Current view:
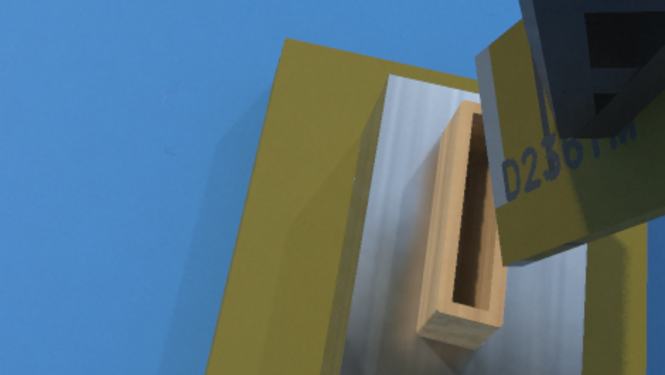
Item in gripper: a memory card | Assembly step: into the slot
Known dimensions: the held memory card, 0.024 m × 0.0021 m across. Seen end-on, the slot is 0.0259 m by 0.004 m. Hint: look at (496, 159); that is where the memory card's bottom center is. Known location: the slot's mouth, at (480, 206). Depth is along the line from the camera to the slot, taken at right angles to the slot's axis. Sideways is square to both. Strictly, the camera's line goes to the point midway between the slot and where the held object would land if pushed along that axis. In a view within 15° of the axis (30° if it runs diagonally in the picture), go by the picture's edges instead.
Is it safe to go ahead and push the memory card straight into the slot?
Not yet. Tilt the memory card's back end 13° to the left and 5° further from the camera, pivoting on its bottom. Roll it 17° clockwise, as seen from its back end. Move the memory card 1.7 mm to the right. Then push it straight in.
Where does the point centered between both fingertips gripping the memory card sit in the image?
(611, 84)
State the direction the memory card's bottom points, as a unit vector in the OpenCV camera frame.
[-0.10, 0.29, 0.95]
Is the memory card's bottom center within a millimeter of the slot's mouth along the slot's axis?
No
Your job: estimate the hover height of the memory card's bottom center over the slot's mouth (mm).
8.8 mm
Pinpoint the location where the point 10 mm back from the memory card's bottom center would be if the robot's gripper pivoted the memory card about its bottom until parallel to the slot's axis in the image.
(532, 109)
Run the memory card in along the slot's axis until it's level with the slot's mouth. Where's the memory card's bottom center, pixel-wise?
(469, 196)
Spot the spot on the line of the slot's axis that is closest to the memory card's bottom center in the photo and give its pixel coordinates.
(508, 169)
